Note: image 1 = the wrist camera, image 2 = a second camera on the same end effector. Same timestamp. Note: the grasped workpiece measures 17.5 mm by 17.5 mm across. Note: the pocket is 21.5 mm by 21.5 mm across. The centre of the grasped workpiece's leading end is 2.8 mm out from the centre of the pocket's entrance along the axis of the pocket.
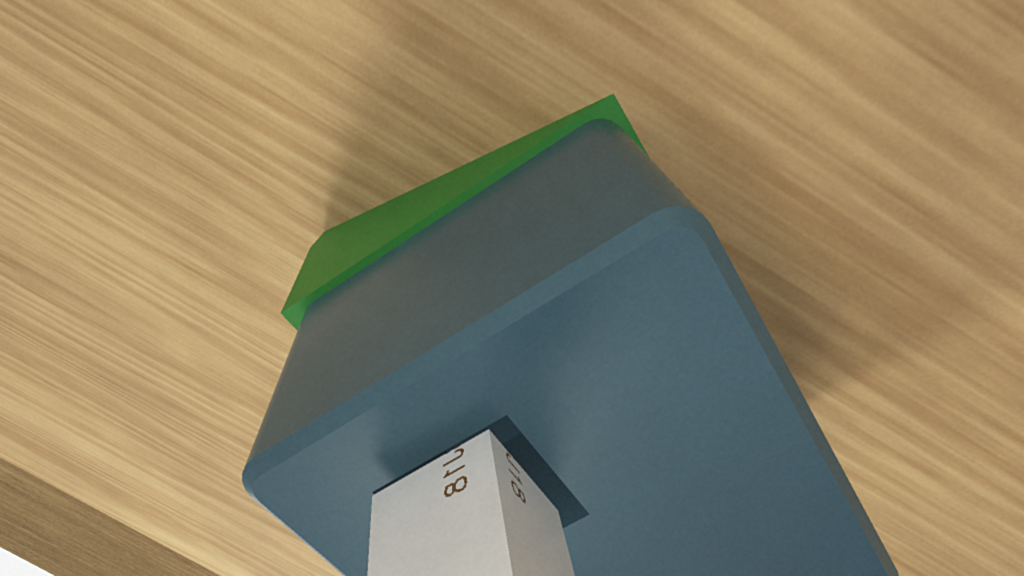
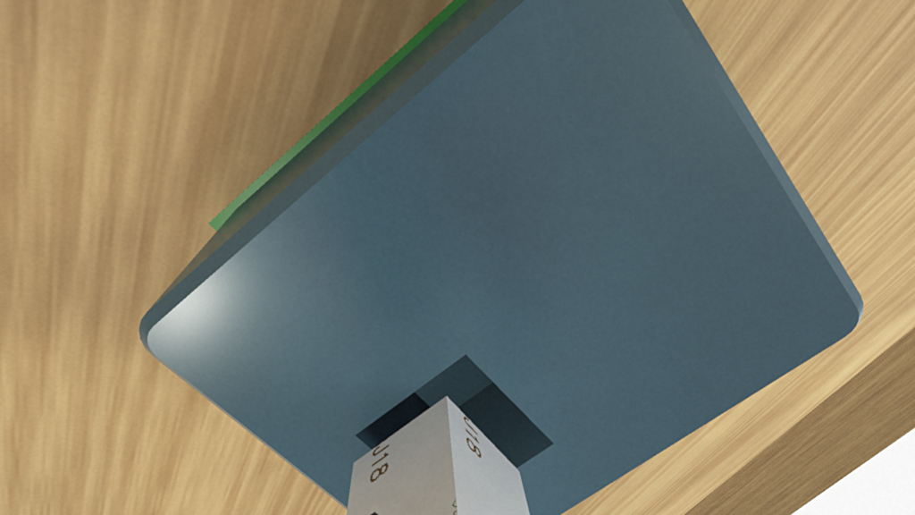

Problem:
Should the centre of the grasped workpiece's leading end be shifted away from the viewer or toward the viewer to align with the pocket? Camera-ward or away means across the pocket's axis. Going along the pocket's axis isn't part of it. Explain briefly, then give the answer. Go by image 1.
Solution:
Image 1: tip at (467, 502), pocket at (483, 503)
Image 2: tip at (437, 466), pocket at (455, 439)
Let g be the gap along the axis, d the offset away from image 1's camera, and s the offset to the right in image 1
s ≈ -2.1 mm
In image 1 it looks -0.3 mm out along the axis: 0.7 g + 0.72 d + 0.01 s = -0.3
In image 2 it looks -3.0 mm across the axis (right is positive): 1.0 d - 0.07 s = -3.0
Solving: g = 2.8 mm, d = -3.1 mm
Final answer: away

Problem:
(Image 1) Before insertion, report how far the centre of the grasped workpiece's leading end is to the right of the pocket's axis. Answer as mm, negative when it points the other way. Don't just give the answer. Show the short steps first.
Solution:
Tip at (467, 502), pocket at (483, 503)
Gap along the axis ≈ 2.8 mm
Pushed straight in, it lands at (467, 487)
Its miss has a component of 15.6 px to the left
Scale that way ≈ 7.39 px/mm
Offset = 15.6 / 7.39 = 2.1 mm
Final answer: -2.1

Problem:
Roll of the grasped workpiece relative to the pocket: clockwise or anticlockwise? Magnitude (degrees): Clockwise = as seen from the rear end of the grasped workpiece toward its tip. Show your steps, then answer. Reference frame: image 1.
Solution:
Across its tip, its midline runs from (412, 532) to (524, 470)
Matched to the pocket, that would run from (413, 533) to (523, 469)
So it's rolled about 1° clockwise
Final answer: 1° clockwise
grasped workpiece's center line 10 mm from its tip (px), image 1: (474, 564)
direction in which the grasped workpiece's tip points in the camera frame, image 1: [-0.13, -0.48, 0.87]
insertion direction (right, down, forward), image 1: [-0.08, -0.46, 0.88]
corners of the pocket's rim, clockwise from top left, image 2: (355, 435), (465, 354), (553, 443), (447, 514)
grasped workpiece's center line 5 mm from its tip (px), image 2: (438, 489)
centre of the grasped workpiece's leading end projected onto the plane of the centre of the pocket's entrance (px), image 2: (437, 453)
